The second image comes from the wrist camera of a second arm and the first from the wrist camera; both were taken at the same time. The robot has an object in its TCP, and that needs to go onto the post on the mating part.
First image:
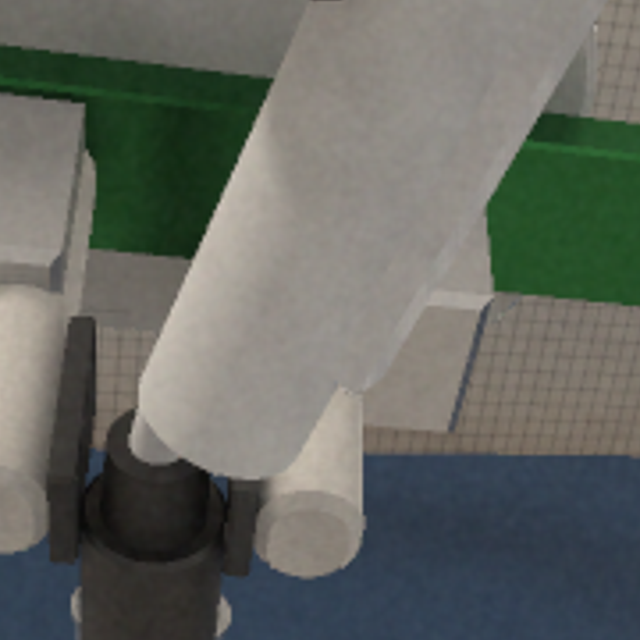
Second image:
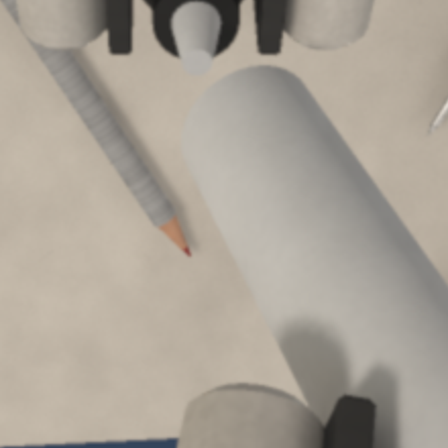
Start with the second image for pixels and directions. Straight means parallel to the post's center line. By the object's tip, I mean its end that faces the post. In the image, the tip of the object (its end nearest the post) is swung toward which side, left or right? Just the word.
left

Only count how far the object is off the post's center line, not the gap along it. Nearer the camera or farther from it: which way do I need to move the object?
Nearer the camera.

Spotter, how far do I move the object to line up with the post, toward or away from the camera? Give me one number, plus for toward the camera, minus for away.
+5.3 mm

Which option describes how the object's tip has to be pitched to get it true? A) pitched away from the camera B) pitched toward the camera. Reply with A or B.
B

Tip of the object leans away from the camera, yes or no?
Yes
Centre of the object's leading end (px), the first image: x=220, y=417
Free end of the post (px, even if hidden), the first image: x=160, y=394
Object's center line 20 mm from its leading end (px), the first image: x=325, y=209
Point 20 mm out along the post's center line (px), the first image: x=170, y=192
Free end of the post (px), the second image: x=197, y=62
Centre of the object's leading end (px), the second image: x=246, y=127
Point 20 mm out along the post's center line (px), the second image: x=202, y=225
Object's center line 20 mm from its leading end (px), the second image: x=330, y=268
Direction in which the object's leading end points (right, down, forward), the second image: [-0.29, -0.75, 0.60]
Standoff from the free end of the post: 3.2 mm
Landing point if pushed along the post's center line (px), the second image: x=244, y=105
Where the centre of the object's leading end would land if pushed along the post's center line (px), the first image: x=217, y=445

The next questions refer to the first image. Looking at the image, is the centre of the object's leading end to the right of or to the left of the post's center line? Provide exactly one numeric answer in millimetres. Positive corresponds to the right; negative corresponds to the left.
4.7

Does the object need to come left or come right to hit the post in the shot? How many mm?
Left, 4.7 mm
